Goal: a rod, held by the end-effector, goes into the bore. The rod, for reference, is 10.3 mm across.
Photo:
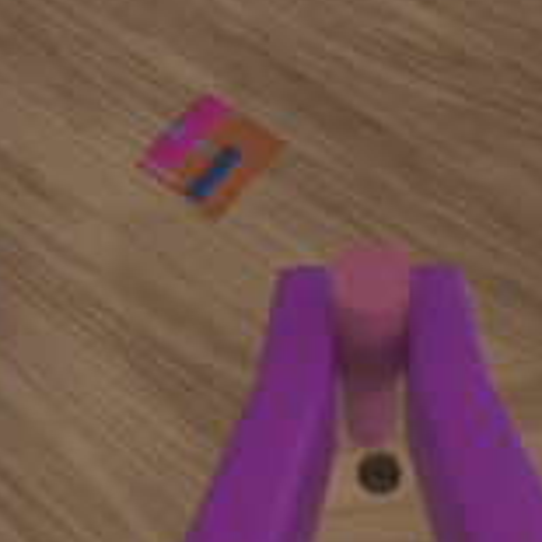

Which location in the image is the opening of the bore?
(378, 472)
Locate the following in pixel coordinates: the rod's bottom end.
(369, 423)
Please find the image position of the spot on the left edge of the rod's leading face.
(344, 423)
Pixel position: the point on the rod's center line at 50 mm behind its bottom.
(369, 339)
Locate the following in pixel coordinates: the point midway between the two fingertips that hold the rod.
(369, 312)
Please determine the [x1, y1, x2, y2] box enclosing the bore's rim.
[356, 450, 401, 494]
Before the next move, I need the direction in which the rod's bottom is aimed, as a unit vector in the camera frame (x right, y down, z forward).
[0.02, 0.48, 0.87]
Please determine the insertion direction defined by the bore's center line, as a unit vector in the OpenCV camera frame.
[0.02, 0.48, 0.87]
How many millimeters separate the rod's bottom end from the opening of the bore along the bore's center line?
Can't tell exactly when looking along the axis: about 21 to 42 mm. A look from the side would help.
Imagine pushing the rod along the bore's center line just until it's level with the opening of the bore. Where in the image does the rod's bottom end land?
(369, 452)
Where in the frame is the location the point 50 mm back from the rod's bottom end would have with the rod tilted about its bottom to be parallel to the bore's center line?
(369, 339)
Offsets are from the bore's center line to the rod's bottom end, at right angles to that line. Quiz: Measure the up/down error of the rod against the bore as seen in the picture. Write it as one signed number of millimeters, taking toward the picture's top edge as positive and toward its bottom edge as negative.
+5 mm
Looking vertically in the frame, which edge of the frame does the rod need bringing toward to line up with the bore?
The bottom edge
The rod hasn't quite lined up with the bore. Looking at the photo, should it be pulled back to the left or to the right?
It should be pulled back to the right.
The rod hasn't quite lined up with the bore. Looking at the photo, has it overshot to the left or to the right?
It has overshot to the left.
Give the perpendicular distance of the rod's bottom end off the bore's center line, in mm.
5 mm
